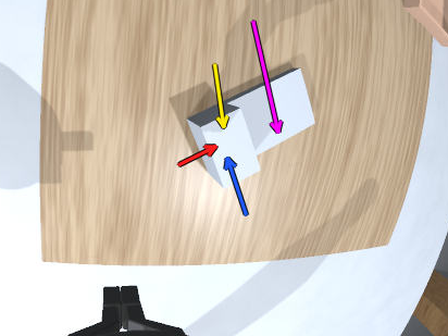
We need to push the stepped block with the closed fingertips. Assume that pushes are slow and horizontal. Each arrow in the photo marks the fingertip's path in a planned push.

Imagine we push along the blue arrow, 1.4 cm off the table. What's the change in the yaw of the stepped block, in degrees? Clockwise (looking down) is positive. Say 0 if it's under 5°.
19

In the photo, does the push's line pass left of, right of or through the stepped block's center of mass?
Left of it

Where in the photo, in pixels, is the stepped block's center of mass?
(245, 129)

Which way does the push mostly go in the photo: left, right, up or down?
up

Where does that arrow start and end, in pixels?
From (245, 214) to (227, 158)
